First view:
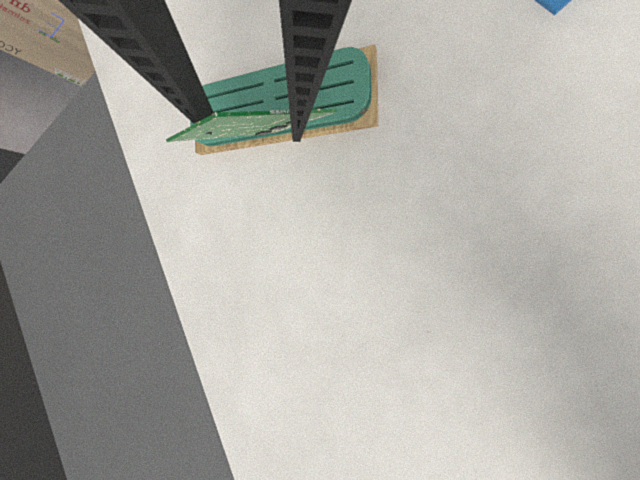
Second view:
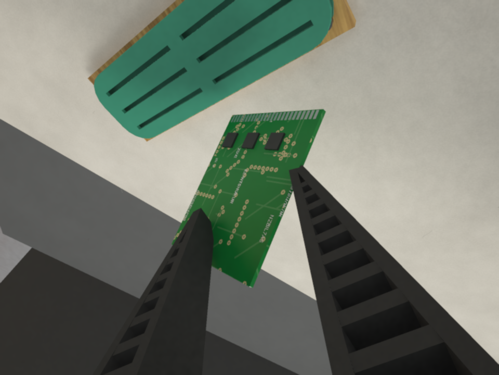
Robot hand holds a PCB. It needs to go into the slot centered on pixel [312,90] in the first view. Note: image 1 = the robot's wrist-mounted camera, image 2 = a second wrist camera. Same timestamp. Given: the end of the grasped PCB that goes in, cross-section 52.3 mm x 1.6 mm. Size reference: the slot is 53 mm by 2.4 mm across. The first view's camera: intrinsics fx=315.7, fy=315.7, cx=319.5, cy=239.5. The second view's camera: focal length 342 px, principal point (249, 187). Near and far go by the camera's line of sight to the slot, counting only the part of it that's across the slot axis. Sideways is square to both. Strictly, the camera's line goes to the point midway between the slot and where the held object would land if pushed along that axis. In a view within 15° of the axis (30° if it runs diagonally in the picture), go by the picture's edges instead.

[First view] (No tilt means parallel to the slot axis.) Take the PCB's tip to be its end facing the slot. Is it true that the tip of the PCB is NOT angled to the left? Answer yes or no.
yes
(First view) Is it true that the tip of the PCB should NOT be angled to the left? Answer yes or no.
no
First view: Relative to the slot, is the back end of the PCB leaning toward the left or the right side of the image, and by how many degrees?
Toward the left side, 32 degrees
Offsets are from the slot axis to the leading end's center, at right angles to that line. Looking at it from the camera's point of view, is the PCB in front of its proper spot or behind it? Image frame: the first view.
front
